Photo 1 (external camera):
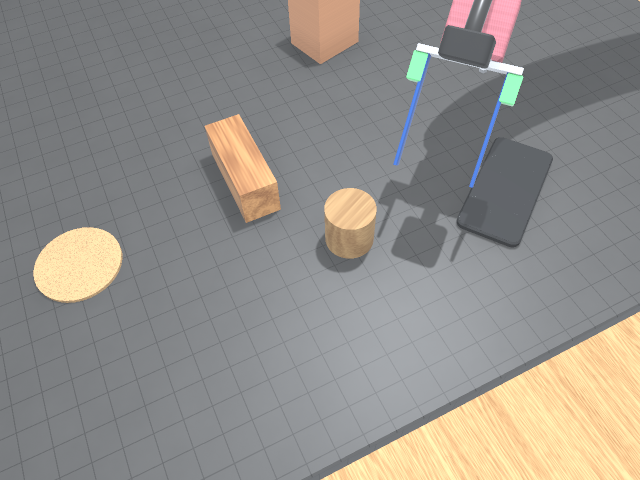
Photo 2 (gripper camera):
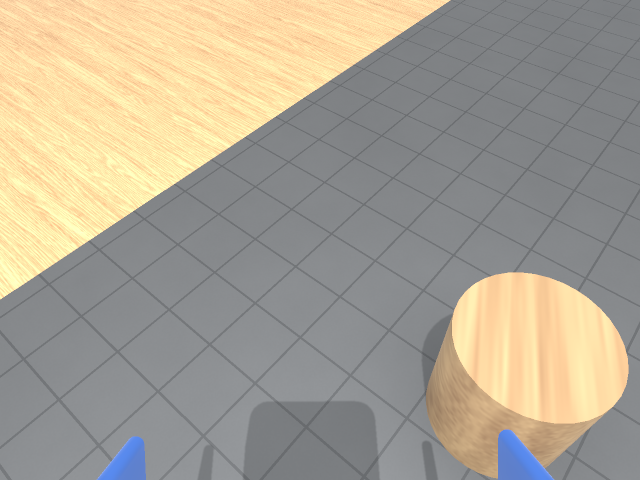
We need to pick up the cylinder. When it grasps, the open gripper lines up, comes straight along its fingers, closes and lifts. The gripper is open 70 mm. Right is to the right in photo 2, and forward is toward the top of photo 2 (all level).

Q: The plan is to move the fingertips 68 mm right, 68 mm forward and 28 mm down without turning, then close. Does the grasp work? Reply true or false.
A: false

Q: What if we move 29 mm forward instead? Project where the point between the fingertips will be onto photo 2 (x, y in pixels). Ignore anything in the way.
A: (321, 342)

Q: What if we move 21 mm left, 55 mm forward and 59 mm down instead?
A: (264, 360)

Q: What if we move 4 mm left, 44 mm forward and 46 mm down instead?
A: (310, 371)

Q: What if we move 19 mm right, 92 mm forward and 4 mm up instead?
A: (381, 156)

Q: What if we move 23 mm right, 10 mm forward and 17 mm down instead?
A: (418, 448)
